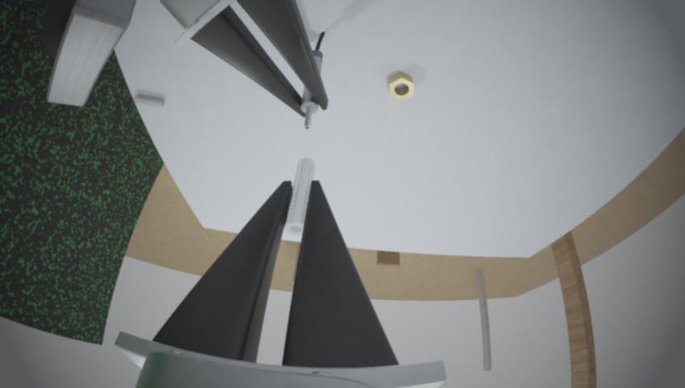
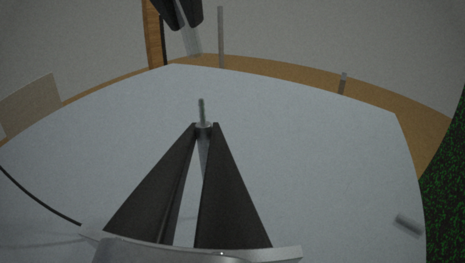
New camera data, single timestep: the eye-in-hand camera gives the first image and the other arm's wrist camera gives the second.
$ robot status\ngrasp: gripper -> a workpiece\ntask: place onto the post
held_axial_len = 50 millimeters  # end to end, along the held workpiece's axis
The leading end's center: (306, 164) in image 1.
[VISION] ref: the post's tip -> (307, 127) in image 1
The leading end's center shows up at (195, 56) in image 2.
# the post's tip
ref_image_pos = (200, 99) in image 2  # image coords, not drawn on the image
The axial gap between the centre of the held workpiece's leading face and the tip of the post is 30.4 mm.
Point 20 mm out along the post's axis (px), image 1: (304, 150)
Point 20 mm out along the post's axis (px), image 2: (198, 71)
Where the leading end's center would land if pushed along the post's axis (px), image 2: (198, 98)
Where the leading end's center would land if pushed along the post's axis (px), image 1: (310, 127)

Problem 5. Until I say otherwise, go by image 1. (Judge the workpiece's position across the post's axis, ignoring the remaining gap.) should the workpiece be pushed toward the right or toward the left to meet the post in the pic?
toward the left

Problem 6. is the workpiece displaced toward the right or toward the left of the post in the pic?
toward the right

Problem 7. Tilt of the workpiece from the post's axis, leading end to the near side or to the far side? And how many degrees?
17° to the far side

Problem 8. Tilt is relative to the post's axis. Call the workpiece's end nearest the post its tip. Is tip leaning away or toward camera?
away

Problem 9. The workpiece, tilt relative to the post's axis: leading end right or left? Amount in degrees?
4° right

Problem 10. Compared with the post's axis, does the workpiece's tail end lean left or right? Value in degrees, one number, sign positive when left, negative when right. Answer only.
4

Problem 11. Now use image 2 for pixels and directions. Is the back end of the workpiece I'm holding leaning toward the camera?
Yes.

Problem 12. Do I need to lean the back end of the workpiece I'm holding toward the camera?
No.
